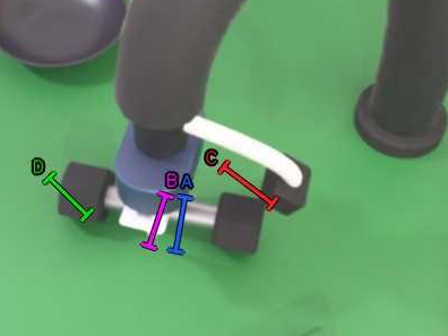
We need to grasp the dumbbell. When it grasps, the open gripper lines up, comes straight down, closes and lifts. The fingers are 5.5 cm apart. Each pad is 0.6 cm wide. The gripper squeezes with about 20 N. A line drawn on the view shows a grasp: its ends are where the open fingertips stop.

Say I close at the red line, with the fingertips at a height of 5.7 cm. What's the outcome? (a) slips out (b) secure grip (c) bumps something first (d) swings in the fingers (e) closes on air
e
